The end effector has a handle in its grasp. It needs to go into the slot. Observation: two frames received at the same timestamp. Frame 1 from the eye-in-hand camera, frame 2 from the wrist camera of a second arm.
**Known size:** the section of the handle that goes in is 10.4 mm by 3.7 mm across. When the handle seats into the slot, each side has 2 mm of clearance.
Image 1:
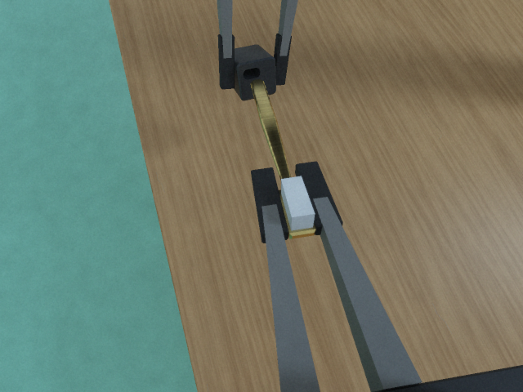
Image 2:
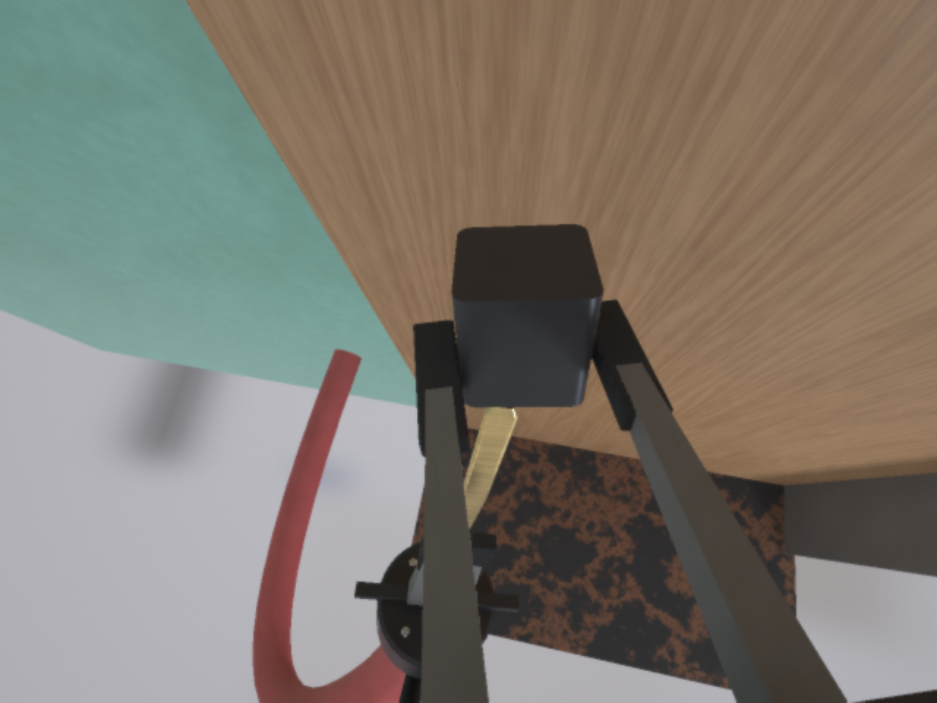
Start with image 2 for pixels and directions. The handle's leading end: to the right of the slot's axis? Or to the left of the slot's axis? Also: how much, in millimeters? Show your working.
Leading end at (504, 404), slot at (504, 384)
Gap along the axis ≈ 11.2 mm
Pushed straight in, it lands at (504, 379)
Its miss has a component of 0.0 px to the left
Scale that way ≈ 3.61 px/mm
Offset = 0.0 / 3.61 = 0.0 mm
Answer: 0.0 mm

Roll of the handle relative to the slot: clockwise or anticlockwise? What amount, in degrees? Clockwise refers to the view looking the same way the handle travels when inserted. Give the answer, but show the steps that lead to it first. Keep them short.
Across its leading end, its midline runs from (494, 403) to (515, 406)
Matched to the slot, that would run from (494, 403) to (515, 406)
So it's rolled about 0°
Answer: 0°

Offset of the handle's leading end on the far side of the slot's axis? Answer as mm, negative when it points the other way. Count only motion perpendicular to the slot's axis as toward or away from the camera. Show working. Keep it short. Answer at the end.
Image 2: leading end at (504, 404), slot at (504, 384)
Image 1: leading end at (256, 81), slot at (251, 73)
Let g be the gap along the axis, d the offset away from image 2's camera, and s the offset to the right in image 2
s ≈ 0.0 mm
In image 2 it looks 6.2 mm out along the axis: 0.66 g - 0.75 d = 6.2
In image 1 it looks 6.2 mm out along the axis: 0.44 g + 0.73 d + 0.52 s = 6.2
Solving: g = 11.3 mm, d = 1.7 mm
Answer: +1.7

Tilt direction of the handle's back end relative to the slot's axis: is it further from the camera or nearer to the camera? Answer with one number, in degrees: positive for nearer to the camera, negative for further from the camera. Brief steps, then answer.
Leading end at (504, 404)
50 mm back along its center line: (477, 483)
If it were straight, that would be at (505, 489)
The difference has a component of 4.5 px further from the camera
At about 2.44 px/mm, that's 4.5 / 2.44 = 1.8 mm
Its back end leans asin(1.8 / 50) = 2° that way, so its leading end points nearer to the camera
Answer: -2
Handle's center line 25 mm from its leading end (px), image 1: (261, 96)
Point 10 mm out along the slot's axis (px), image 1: (255, 78)
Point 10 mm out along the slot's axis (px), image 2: (504, 406)
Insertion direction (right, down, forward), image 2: [-0.06, -0.71, -0.70]
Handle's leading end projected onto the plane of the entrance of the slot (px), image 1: (252, 75)
